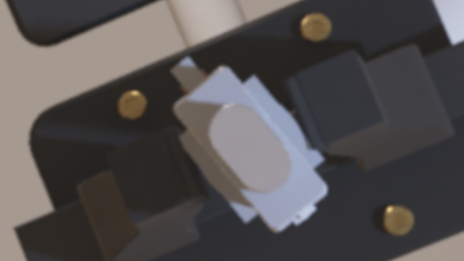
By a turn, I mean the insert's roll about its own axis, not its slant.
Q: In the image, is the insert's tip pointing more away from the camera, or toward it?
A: Toward

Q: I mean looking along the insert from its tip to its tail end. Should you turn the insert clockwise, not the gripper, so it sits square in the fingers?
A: Yes

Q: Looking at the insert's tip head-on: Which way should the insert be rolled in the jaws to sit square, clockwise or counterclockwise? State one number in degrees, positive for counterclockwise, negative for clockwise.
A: -16.8
